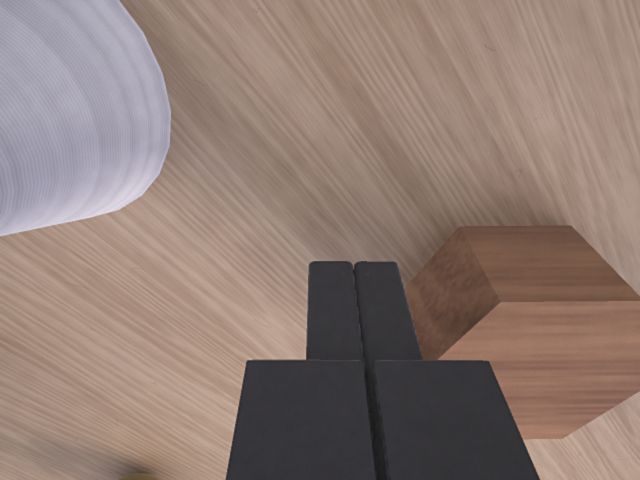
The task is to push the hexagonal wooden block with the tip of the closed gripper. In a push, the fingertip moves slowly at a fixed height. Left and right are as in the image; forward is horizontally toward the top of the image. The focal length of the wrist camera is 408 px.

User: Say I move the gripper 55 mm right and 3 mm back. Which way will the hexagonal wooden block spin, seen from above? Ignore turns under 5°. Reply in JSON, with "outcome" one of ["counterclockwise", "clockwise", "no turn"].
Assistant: {"outcome": "clockwise"}
